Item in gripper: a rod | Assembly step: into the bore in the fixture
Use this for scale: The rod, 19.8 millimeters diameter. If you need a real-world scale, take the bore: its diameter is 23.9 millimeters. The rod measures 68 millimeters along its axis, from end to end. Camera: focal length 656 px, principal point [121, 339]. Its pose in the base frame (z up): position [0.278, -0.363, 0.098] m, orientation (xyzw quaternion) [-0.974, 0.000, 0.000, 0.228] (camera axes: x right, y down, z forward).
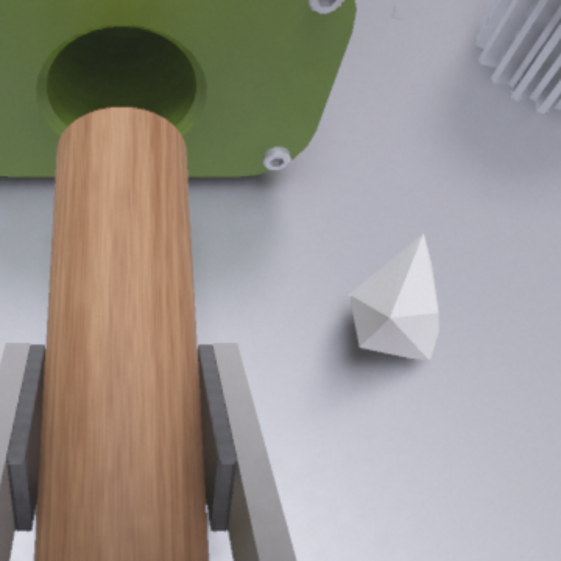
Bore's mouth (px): [121, 98]
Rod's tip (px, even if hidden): [121, 146]
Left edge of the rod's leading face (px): [70, 146]
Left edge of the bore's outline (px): [46, 98]
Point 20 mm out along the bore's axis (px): [121, 199]
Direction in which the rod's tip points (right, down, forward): [0.00, -0.90, 0.44]
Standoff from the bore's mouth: 9 mm
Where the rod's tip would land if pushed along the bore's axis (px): [121, 103]
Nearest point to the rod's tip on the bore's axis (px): [121, 141]
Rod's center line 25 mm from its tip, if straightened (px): [121, 285]

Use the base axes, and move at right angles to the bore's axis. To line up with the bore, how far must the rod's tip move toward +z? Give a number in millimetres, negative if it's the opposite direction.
+1

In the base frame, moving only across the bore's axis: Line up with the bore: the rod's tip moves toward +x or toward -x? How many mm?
0 mm

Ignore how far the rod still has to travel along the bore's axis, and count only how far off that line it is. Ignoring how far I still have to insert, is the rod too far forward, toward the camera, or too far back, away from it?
It's too far back.

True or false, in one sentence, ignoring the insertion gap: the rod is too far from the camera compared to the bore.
True, it is too far from the camera.

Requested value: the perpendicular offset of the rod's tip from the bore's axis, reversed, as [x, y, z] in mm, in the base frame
[0.0, 0.0, 1.1]

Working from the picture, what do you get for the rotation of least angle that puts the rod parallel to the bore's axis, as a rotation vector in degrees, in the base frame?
[0, 0, 0]
